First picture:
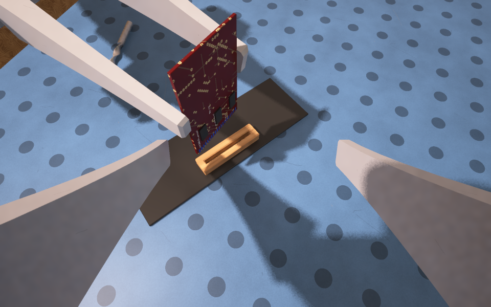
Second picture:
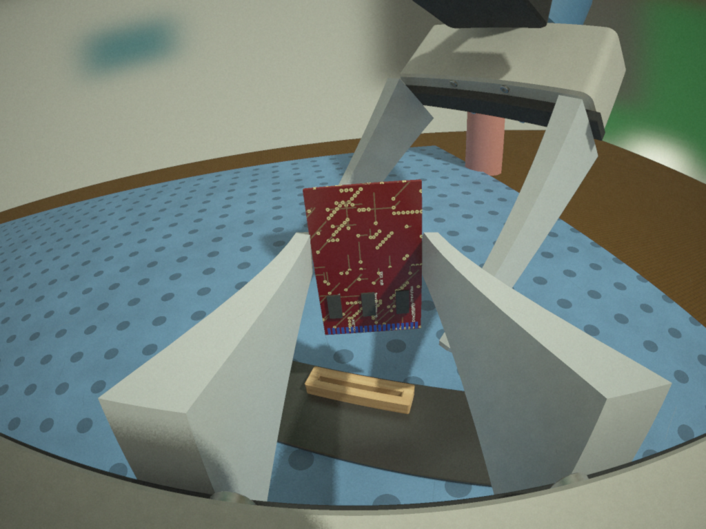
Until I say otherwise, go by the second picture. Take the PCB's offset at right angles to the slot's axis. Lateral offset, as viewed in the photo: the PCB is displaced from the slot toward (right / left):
Right
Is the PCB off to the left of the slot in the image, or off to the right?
It's off to the right.
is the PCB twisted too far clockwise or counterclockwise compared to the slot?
counterclockwise
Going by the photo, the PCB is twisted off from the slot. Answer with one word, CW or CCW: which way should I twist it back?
CW
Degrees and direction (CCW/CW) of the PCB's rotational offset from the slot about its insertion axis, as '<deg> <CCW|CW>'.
18 CCW
